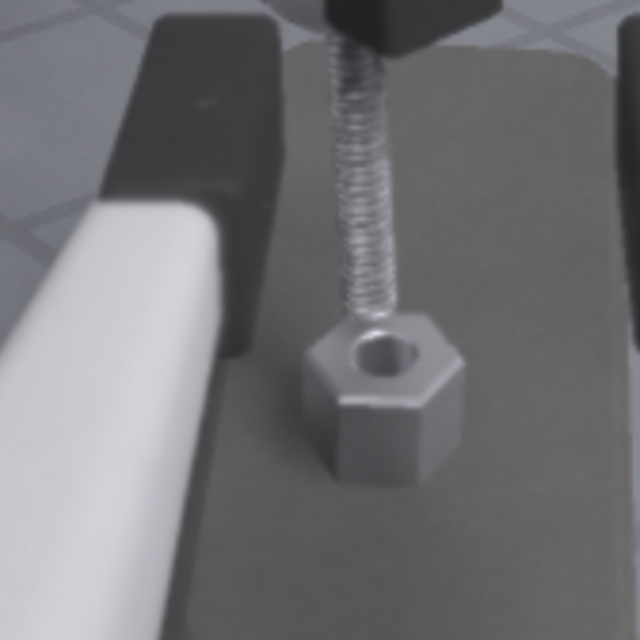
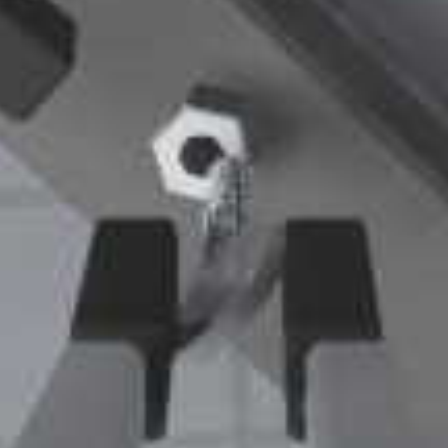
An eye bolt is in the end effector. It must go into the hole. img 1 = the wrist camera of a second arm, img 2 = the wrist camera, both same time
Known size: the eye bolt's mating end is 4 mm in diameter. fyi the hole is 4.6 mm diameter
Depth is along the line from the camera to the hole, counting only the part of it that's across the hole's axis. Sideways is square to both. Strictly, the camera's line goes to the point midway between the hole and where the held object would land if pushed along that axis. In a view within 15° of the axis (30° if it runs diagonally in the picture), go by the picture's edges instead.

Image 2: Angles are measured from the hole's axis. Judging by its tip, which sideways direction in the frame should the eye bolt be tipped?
Right

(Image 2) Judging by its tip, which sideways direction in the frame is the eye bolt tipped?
Left

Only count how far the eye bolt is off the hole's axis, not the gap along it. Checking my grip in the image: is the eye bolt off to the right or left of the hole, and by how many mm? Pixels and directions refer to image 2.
Right, 3.2 mm

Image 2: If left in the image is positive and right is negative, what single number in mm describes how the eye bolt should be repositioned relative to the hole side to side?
+3.2 mm
